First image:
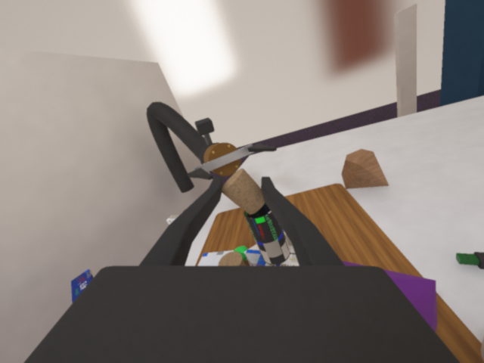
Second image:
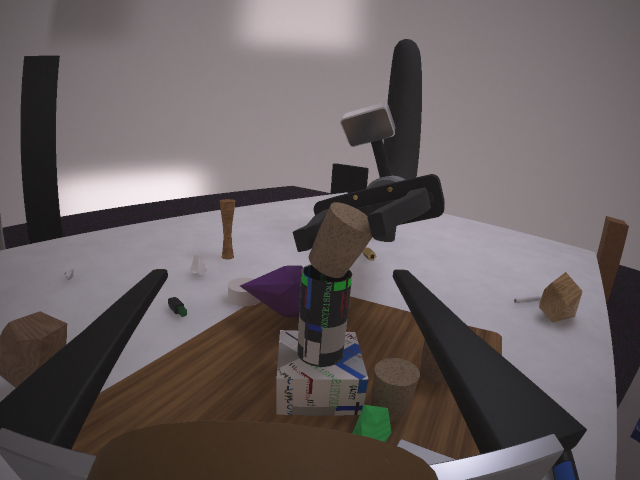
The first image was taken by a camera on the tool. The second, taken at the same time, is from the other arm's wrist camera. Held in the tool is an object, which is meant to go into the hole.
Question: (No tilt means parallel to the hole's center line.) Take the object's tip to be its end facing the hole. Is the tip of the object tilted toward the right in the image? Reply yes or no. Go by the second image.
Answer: no

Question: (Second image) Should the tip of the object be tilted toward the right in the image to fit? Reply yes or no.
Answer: yes

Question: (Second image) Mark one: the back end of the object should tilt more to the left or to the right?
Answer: left

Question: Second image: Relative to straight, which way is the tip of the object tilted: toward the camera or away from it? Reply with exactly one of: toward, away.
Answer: away

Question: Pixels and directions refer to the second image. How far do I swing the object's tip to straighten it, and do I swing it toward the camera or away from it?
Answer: 11°, toward the camera

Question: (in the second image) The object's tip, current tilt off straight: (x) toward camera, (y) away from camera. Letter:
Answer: y
